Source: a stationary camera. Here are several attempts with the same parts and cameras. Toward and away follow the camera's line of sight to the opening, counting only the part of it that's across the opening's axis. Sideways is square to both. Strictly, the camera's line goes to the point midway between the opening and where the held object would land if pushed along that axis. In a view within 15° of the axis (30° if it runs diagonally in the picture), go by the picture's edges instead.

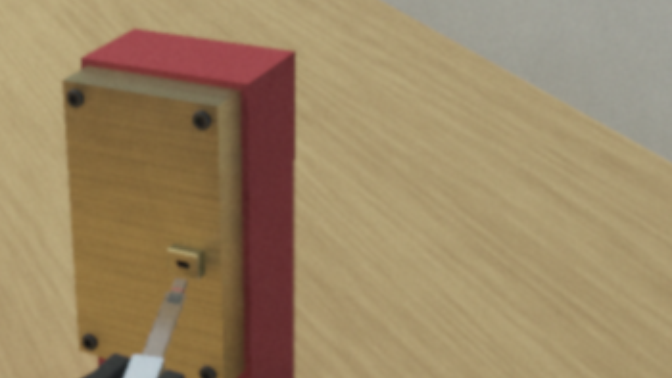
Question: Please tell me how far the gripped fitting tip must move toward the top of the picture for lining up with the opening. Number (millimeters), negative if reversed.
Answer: 3.8

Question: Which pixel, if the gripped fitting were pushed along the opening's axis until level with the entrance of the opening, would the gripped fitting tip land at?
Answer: (186, 276)

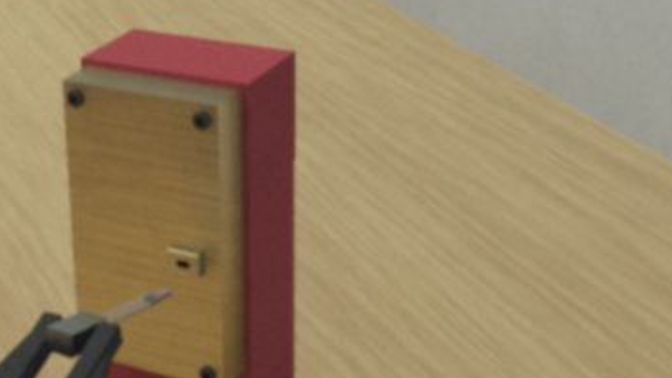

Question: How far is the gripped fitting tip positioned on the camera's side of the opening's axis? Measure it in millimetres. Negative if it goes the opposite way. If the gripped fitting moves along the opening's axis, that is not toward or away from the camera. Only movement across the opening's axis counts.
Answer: -3.7

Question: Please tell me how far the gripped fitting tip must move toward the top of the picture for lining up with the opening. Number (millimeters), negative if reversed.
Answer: 3.5

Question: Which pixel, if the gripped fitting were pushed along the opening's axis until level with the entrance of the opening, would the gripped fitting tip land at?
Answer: (183, 278)

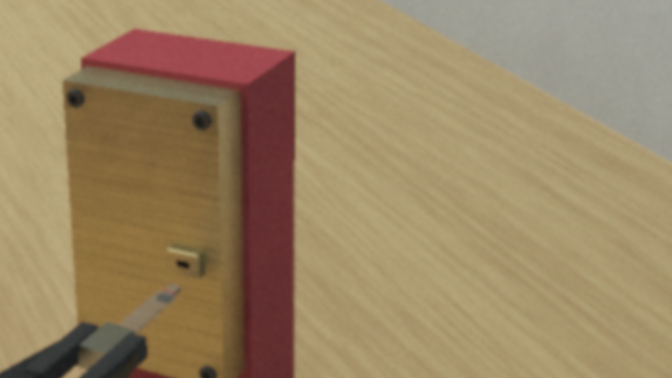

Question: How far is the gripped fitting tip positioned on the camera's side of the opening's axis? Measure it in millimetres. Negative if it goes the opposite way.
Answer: -6.3

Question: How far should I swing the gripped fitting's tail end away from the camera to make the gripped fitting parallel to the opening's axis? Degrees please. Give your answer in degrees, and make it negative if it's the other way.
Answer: 3

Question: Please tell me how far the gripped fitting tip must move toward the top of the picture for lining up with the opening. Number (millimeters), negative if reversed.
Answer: 4.2

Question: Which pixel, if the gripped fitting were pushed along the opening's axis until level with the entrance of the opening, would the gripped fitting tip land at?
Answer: (180, 283)

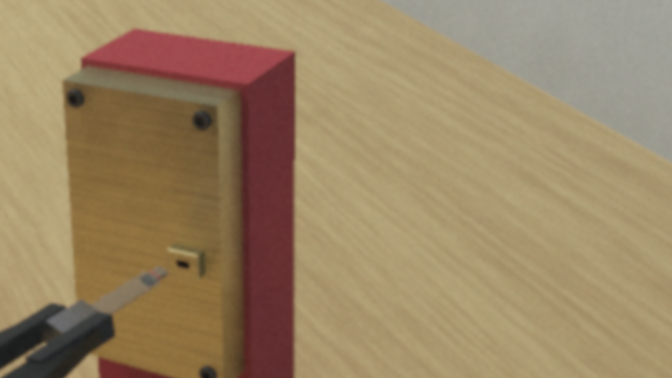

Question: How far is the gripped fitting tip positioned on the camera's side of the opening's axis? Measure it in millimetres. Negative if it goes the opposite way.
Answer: -1.9

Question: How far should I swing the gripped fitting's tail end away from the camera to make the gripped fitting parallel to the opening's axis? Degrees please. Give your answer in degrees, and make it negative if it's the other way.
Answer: -3

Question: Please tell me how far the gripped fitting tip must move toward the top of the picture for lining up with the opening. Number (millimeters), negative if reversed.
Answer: -2.6

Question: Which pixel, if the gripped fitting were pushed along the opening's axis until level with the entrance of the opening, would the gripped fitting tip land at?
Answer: (174, 261)

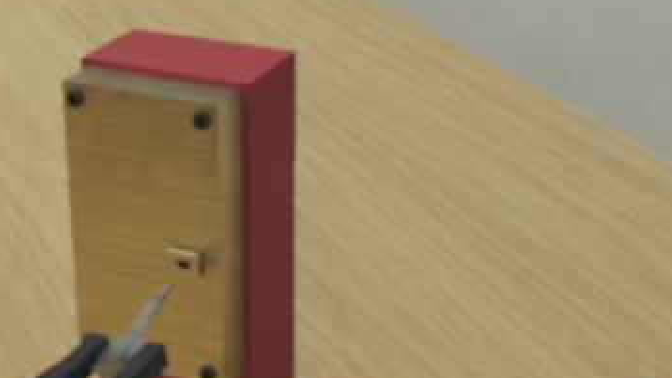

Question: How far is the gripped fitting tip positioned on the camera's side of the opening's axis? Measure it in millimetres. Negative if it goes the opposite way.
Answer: -2.4

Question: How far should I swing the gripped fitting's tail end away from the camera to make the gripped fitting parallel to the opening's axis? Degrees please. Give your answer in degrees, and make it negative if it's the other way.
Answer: 10

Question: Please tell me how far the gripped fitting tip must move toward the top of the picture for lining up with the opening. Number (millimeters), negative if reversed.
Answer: 2.1

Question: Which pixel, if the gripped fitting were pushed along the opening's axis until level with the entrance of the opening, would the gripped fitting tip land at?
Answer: (182, 273)

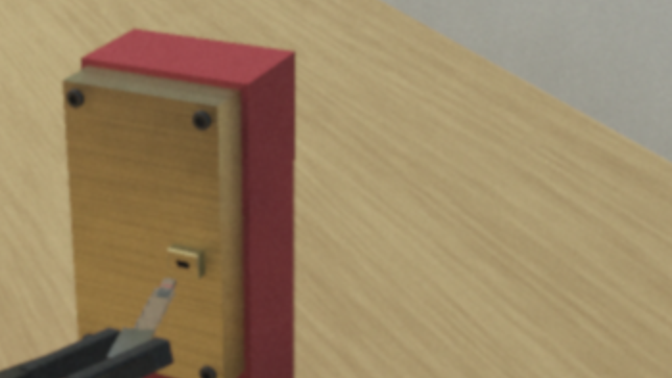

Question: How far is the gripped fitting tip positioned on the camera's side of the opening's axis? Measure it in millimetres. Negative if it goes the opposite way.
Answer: 1.3

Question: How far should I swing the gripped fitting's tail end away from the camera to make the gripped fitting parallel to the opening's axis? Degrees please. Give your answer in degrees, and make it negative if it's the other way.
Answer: 11

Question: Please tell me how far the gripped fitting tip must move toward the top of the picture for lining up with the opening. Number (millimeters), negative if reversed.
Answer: 1.4

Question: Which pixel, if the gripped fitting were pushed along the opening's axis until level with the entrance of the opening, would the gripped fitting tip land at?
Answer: (187, 265)
